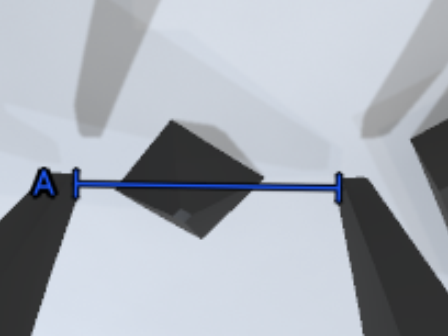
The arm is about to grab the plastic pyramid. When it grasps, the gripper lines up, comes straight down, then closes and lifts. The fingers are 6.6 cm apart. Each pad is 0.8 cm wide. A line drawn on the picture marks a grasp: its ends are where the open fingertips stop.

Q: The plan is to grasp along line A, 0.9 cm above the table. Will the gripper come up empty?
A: Yes.
